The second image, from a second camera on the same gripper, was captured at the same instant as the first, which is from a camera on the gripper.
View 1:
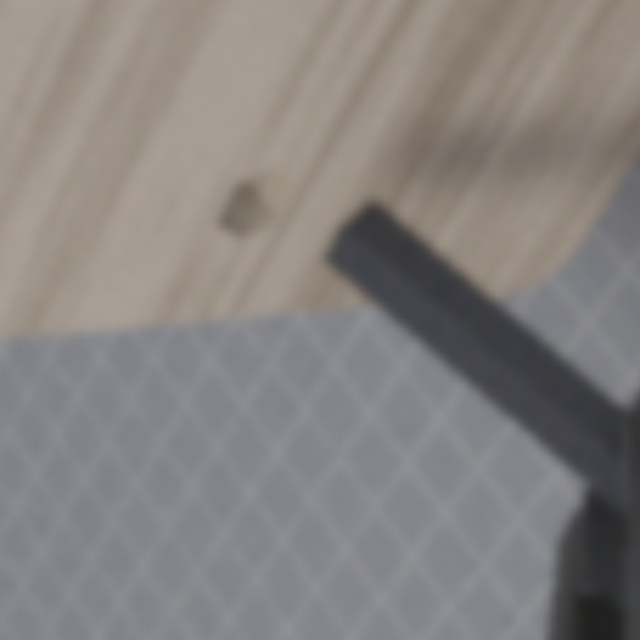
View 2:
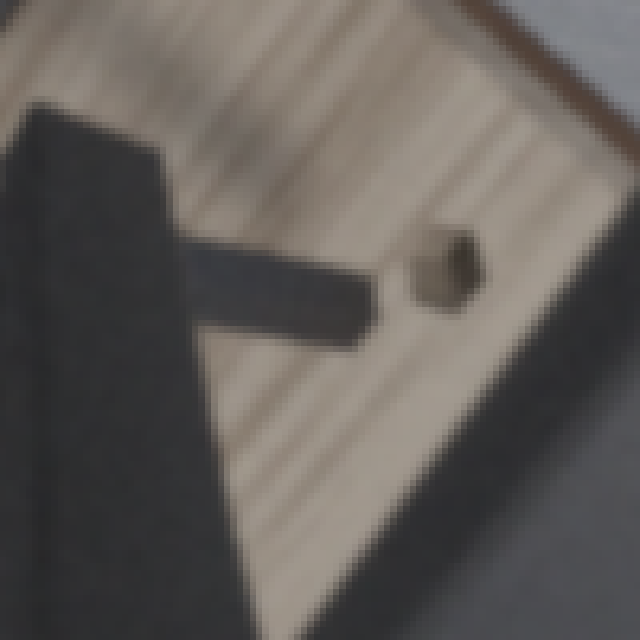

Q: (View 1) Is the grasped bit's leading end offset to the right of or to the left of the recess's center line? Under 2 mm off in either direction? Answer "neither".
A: right
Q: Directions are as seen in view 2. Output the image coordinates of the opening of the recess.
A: (444, 268)
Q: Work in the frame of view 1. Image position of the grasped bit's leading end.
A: (351, 231)
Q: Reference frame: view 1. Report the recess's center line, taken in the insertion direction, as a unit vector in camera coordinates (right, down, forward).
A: [-0.62, -0.72, 0.32]
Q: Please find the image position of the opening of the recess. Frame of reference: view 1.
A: (258, 203)
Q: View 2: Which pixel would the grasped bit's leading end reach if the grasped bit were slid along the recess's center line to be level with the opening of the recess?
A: (401, 303)
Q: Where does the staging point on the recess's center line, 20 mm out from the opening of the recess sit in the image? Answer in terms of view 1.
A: (378, 352)
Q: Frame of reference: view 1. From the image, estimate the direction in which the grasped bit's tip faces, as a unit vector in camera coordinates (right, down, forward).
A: [-0.76, -0.64, 0.08]
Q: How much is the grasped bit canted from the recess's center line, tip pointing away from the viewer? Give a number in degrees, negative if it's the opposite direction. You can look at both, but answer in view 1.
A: -13
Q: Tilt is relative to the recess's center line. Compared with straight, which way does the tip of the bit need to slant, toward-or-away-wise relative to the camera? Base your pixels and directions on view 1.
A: Away from the camera
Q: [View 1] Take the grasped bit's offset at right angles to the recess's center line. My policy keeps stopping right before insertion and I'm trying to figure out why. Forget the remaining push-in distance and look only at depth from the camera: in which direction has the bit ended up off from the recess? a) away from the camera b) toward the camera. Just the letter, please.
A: b
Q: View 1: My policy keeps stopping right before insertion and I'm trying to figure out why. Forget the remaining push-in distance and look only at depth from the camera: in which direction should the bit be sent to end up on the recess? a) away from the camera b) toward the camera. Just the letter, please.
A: a
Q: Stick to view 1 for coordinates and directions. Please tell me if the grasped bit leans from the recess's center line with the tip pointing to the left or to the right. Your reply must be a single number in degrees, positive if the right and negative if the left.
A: -10
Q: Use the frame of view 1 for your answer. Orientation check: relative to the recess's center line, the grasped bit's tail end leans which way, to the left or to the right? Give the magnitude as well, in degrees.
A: right, 10°
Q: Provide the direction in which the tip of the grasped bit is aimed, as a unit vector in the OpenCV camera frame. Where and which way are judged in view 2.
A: [0.74, 0.14, 0.65]
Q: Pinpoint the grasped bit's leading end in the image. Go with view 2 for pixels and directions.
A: (350, 310)
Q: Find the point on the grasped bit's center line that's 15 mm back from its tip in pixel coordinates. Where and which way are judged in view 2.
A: (234, 287)
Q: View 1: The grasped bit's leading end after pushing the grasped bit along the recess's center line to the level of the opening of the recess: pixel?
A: (291, 158)
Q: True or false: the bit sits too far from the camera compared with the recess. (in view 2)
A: True
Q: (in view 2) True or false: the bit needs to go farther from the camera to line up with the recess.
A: False
